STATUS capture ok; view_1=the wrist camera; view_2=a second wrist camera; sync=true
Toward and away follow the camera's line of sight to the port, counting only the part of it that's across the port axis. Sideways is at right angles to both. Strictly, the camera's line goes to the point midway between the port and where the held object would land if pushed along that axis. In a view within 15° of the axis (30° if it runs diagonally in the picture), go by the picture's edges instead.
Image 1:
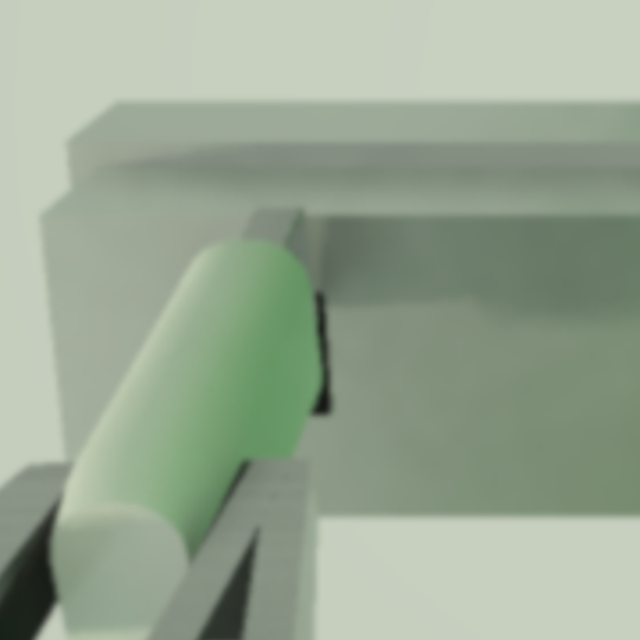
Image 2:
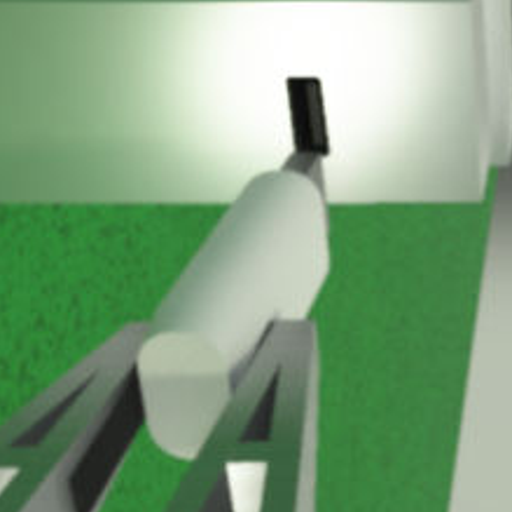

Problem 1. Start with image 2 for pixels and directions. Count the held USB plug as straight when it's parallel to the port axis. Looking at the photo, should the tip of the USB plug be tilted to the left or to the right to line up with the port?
To the left.
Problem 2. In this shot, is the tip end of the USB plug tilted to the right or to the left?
It's tilted to the right.
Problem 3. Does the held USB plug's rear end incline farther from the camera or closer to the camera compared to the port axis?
closer
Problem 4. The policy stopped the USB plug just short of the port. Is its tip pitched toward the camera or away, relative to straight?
Its tip is pitched away from the camera.
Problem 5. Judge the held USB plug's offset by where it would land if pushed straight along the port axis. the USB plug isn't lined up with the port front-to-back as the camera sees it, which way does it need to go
forward, toward the camera
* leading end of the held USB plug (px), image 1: (287, 265)
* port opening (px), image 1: (301, 354)
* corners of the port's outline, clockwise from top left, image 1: (269, 291), (324, 291), (333, 416), (278, 416)
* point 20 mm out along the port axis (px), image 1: (244, 445)
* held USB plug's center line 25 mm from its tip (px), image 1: (219, 406)
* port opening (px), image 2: (307, 116)
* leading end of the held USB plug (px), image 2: (310, 191)
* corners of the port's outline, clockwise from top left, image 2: (283, 75), (322, 75), (331, 156), (294, 156)
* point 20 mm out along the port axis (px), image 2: (272, 192)
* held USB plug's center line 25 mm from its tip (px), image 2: (258, 277)
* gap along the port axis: 3 mm
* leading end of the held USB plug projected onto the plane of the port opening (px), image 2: (315, 180)
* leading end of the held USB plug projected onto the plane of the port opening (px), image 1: (295, 253)
